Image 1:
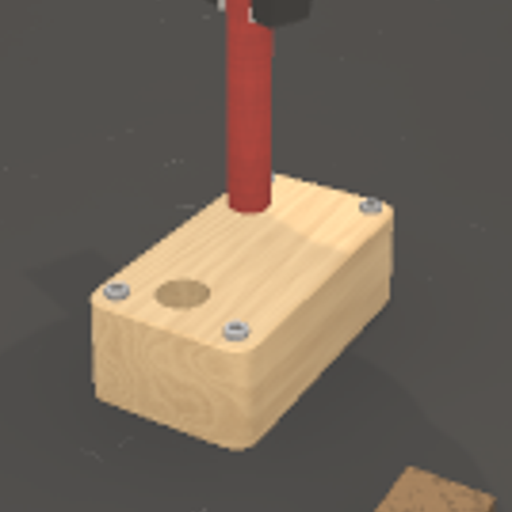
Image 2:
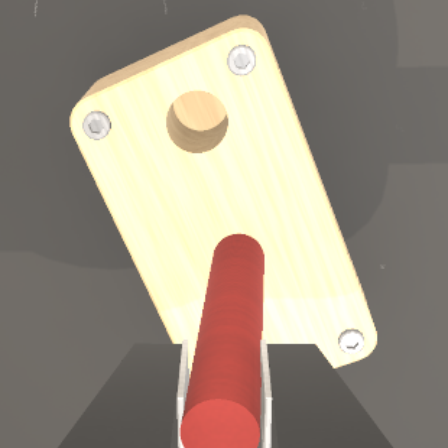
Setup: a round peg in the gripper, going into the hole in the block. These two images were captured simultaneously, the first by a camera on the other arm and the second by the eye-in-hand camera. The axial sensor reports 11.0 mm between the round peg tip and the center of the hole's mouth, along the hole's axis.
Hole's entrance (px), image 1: (182, 293)
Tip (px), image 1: (249, 203)
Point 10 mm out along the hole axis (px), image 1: (181, 253)
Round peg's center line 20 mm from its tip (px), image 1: (249, 125)
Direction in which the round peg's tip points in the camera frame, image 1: [-0.02, 0.93, 0.38]
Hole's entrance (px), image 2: (196, 122)
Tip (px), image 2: (238, 258)
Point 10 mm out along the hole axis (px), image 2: (194, 133)
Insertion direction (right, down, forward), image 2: [0.10, -0.44, 0.89]
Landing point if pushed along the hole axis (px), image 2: (238, 239)
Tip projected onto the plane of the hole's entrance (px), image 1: (248, 245)
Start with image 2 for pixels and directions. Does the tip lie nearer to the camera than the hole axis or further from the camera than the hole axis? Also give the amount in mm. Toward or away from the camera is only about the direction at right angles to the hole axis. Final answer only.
Further, 23.2 mm
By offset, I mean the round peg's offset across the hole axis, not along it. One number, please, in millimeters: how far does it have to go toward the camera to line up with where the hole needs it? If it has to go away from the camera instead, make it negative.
+23.2 mm
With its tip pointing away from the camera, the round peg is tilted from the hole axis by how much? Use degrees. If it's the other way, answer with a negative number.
1
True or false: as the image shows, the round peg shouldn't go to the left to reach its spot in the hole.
False
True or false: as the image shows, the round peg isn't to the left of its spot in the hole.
True
